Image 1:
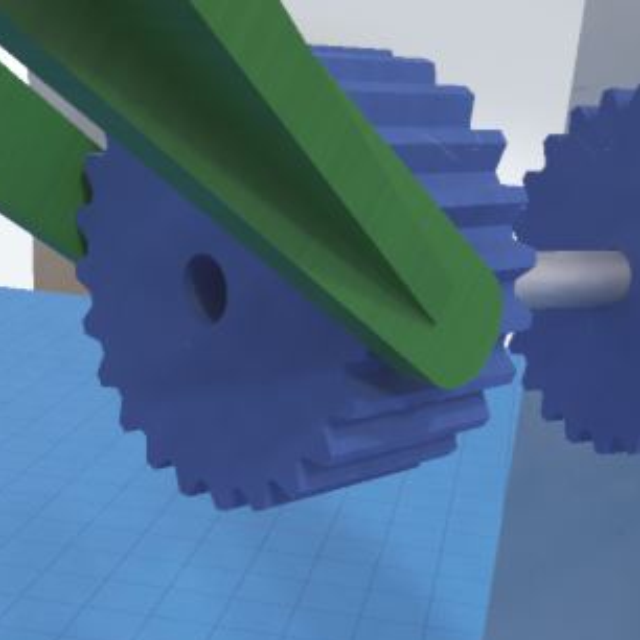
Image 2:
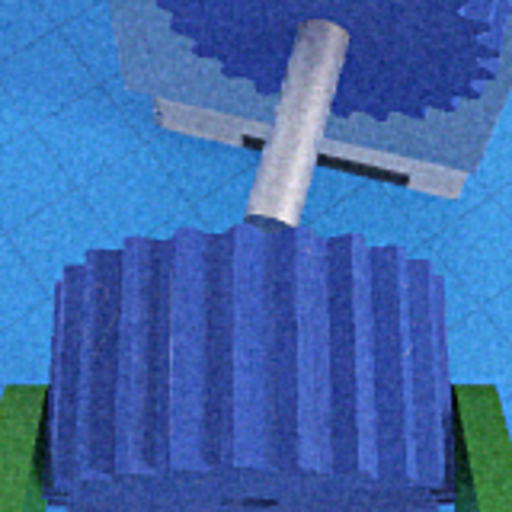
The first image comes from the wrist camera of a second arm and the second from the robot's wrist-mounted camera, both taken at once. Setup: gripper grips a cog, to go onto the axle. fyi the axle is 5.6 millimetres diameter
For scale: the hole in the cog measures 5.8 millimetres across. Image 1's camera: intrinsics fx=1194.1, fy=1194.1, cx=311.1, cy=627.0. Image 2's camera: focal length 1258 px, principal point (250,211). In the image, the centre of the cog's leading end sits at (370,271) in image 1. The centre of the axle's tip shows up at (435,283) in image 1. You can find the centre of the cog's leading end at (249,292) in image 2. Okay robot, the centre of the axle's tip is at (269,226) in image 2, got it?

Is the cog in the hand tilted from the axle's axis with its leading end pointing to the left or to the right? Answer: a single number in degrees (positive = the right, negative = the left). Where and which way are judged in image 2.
-15
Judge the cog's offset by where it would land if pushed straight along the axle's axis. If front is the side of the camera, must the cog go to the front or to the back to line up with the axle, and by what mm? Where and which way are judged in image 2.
To the back, 1.3 mm.
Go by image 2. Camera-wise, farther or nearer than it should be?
Nearer
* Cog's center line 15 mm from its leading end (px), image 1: (251,284)
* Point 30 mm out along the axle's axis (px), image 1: (149,292)
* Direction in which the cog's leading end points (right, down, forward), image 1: [0.71, -0.27, 0.65]
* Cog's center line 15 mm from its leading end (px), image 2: (249,445)
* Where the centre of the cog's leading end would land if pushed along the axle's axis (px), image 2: (269,221)
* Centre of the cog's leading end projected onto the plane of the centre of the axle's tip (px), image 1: (437,269)
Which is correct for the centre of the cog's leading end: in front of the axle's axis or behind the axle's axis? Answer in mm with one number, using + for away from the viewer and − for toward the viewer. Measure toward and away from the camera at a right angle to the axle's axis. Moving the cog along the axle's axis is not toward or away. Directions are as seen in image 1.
-0.3
